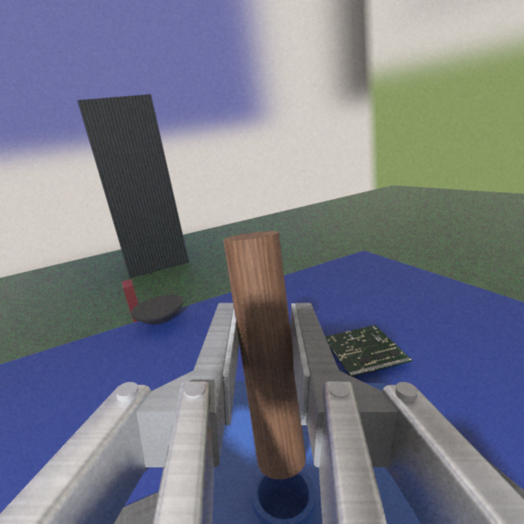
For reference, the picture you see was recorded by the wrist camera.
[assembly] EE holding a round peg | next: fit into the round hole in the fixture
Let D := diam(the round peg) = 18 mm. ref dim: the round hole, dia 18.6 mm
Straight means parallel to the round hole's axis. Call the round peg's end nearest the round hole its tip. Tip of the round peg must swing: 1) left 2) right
1
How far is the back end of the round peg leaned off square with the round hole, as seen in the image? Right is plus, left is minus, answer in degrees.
-5°
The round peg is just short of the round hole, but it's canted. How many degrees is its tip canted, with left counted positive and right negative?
-5°
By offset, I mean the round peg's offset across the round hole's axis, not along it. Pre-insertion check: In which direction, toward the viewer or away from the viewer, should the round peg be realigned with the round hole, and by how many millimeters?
Toward the viewer, 5 mm
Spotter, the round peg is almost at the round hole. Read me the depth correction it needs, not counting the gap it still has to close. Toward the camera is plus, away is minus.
+5 mm
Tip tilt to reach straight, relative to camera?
9° away from the camera.
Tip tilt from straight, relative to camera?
9° toward the camera.
